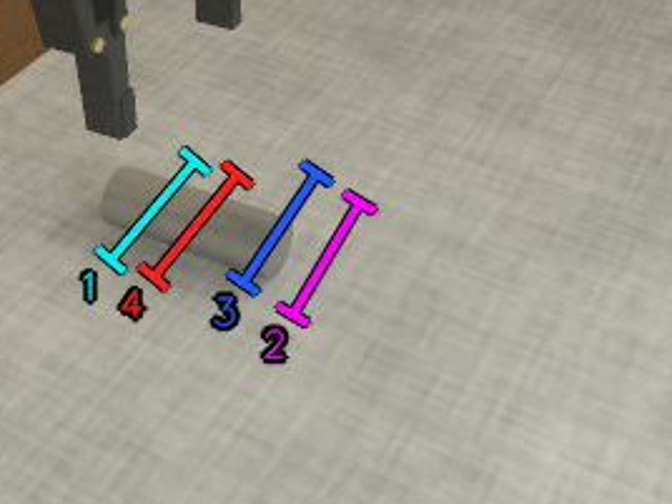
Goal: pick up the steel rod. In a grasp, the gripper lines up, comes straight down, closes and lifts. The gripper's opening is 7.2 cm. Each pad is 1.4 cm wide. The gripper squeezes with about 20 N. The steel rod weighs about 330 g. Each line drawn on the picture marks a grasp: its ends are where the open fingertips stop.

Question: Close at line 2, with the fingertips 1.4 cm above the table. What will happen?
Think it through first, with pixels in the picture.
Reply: Open fingertips: (292, 314) and (359, 202)
Way in: clear.
Between the pads: nothing. They close 1.2 cm to the side of it.
Answer: The fingers miss it, and close on air.
